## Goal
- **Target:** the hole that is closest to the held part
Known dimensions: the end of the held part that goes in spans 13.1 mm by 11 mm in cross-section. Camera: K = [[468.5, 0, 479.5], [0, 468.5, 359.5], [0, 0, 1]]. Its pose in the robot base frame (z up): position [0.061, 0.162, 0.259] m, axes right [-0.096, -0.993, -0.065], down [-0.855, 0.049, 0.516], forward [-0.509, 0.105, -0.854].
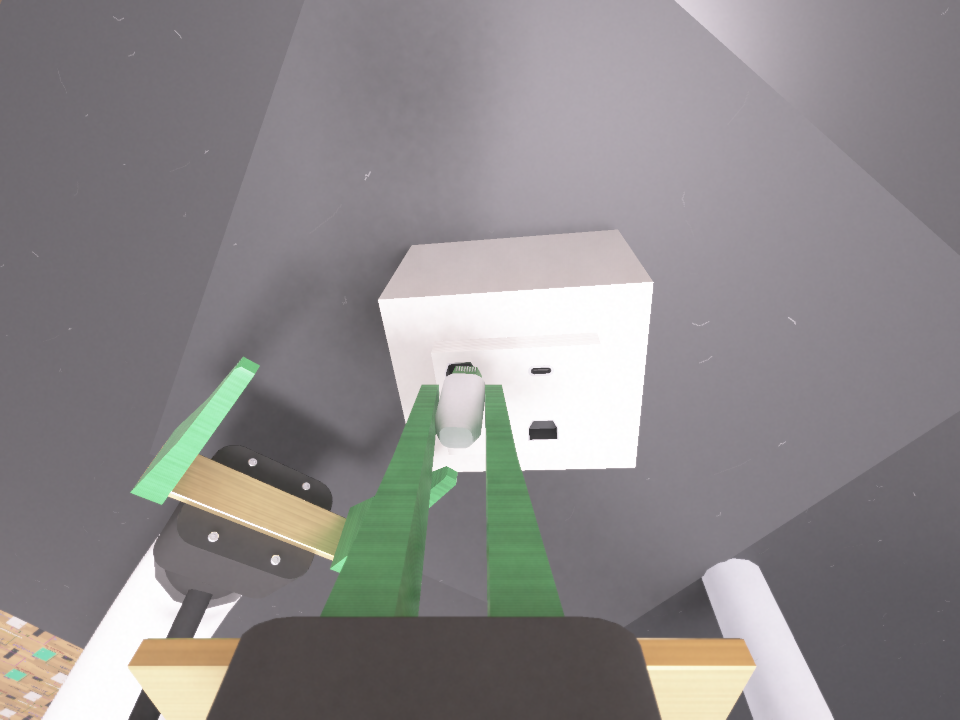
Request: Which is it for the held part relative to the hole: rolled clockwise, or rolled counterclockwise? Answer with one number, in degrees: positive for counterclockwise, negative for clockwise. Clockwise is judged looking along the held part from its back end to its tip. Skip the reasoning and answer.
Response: -6
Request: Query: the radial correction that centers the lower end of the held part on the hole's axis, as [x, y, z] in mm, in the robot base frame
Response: [-3.0, 3.6, 0.0]
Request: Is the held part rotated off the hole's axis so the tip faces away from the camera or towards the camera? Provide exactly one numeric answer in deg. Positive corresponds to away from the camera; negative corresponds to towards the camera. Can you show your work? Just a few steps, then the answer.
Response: If it were straight, the held part would be seen about 34° from end-on
It's seen about 36° from end-on
Its back end leans 36 - 34 = 2° away from the camera, so its tip points towards the camera
=> -2
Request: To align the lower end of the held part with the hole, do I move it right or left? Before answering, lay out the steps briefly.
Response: Tip at (466, 376), hole at (460, 374)
Gap along the axis ≈ 6.7 mm
Pushed straight in, it lands at (468, 368)
Its miss has a component of 6.0 px right
Scale that way ≈ 2.24 px/mm
Offset = 6.0 / 2.24 = 2.7 mm
=> left
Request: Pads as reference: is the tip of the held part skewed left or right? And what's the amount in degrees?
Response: 4 degrees right
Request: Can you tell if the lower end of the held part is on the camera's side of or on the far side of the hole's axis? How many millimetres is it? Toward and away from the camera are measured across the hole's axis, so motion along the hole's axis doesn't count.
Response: 3.8 mm to the camera's side
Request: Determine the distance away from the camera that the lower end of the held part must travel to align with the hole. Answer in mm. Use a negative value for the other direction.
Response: 3.8
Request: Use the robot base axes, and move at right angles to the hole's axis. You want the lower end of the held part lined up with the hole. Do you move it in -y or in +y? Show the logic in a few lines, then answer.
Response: Move right ≈ -2.7 mm, along [-0.26, -0.97, 0.00]
Move away from the camera ≈ 3.8 mm, along [-0.97, 0.26, 0.00]
y: -2.7 × -0.97 + 3.8 × 0.26 = 3.6 mm
=> +y
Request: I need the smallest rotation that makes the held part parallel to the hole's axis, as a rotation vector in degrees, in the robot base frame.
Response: [1, 2, 0]
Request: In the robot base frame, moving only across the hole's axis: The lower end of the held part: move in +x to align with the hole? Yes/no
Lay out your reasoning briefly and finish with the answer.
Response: Move right ≈ -2.7 mm, along [-0.26, -0.97, 0.00]
Move away from the camera ≈ 3.8 mm, along [-0.97, 0.26, 0.00]
x: -2.7 × -0.26 + 3.8 × -0.97 = -3.0 mm
=> no
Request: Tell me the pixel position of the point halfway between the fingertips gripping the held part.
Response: (462, 389)
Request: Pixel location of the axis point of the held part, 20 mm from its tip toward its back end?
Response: (461, 405)
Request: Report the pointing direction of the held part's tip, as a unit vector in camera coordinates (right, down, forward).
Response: [0.08, -0.55, 0.83]
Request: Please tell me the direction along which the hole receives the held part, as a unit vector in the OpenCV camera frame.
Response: [0.06, -0.52, 0.85]
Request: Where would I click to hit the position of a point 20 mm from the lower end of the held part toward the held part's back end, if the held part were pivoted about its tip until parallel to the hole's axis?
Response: (462, 404)
